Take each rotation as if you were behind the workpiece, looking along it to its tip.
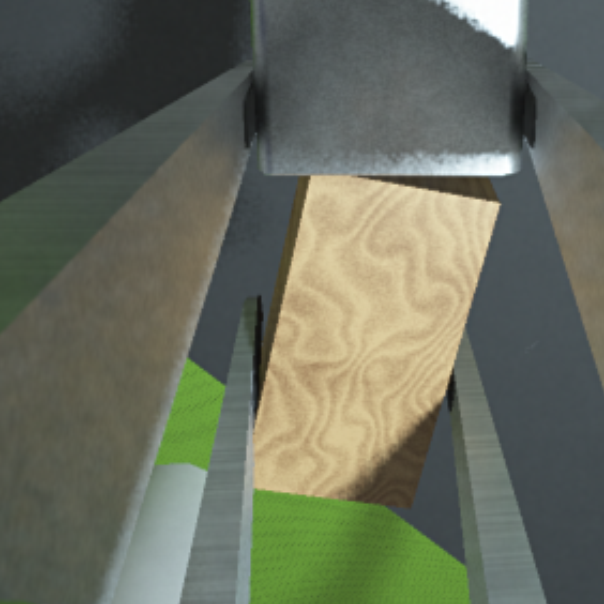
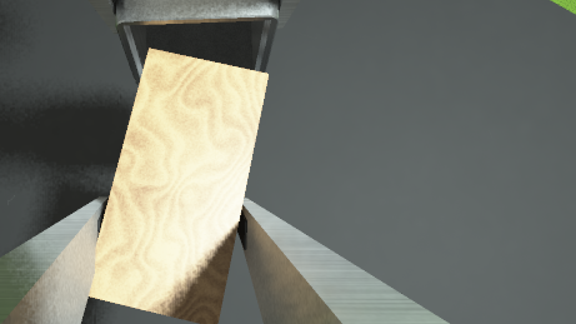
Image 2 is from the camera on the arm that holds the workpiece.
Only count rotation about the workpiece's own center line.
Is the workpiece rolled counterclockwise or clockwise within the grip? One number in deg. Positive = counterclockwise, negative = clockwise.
0
